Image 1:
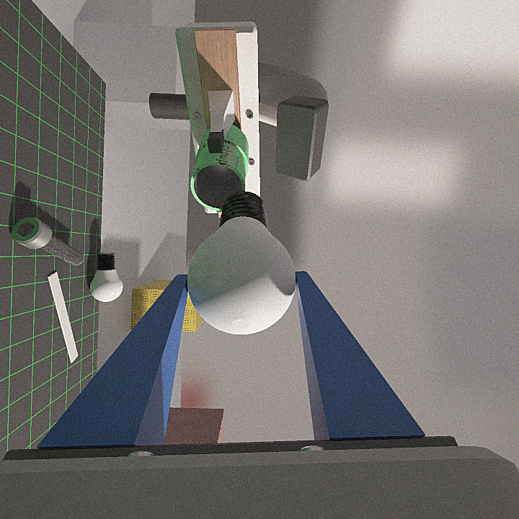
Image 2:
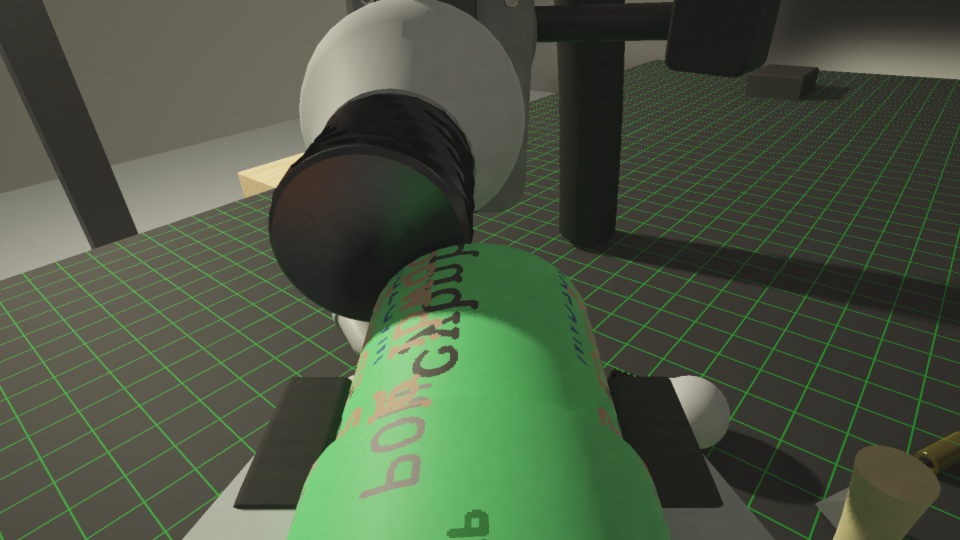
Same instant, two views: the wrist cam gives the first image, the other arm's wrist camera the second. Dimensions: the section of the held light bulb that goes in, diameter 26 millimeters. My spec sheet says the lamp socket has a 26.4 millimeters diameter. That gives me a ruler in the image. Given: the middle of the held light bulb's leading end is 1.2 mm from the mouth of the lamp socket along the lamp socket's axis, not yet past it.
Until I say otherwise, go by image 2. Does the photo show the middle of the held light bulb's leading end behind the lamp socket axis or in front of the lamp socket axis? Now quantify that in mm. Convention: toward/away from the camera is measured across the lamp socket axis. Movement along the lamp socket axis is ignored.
In front, 11.1 mm
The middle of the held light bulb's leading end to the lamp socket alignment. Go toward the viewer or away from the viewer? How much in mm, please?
Away, 11.1 mm
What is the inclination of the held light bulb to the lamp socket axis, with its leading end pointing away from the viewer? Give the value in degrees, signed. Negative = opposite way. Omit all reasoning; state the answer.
0.0
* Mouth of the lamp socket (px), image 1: (218, 187)
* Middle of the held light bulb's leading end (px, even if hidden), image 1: (244, 209)
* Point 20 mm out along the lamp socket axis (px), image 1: (214, 207)
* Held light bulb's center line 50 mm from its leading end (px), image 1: (242, 271)
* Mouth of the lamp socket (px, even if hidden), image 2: (480, 338)
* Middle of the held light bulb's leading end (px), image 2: (369, 245)
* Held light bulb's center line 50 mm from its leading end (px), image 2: (412, 126)
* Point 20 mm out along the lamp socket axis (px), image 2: (480, 263)
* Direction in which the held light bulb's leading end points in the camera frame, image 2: [0.01, 0.53, -0.85]
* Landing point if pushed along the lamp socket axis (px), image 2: (367, 250)
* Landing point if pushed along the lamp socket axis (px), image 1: (244, 208)
